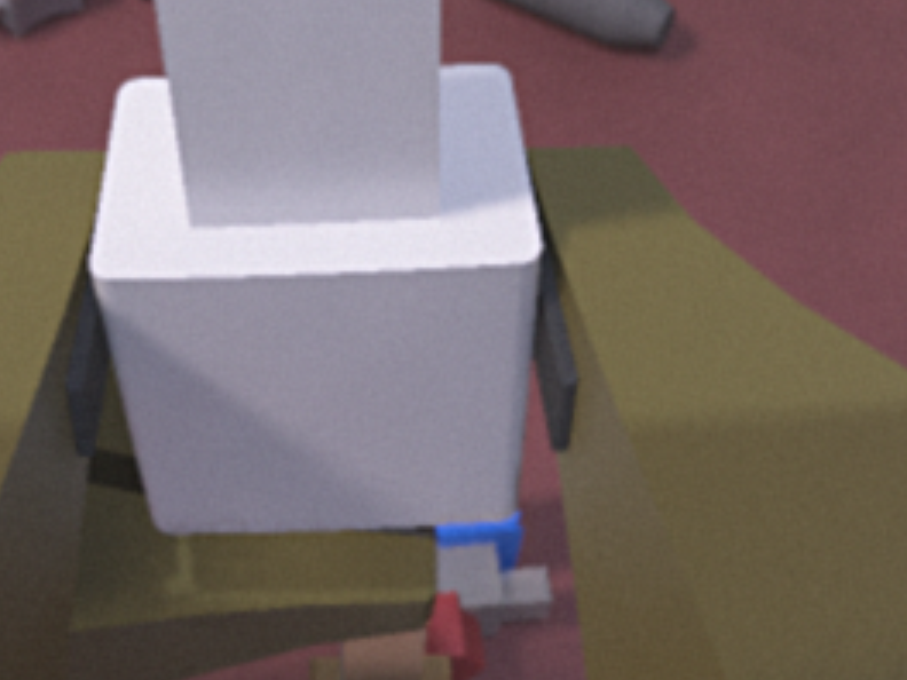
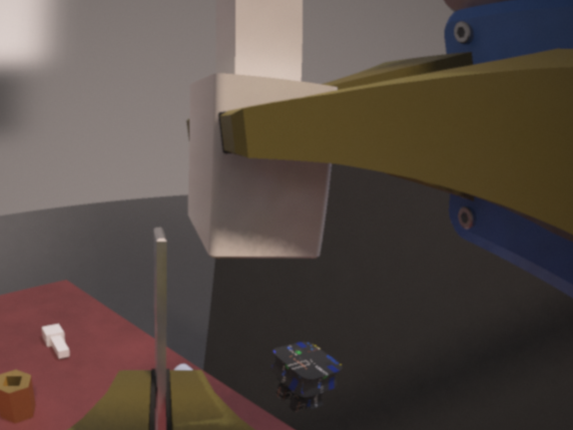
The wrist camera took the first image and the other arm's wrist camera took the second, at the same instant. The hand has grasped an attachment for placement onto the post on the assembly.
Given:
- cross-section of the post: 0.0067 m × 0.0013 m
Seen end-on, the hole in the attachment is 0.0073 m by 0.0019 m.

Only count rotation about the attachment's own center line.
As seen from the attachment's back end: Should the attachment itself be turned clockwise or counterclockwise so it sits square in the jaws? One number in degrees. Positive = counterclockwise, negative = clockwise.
0
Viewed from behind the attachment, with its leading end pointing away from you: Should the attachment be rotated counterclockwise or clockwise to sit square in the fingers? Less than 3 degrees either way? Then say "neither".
neither
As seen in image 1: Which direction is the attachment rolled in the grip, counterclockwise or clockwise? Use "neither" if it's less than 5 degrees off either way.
neither
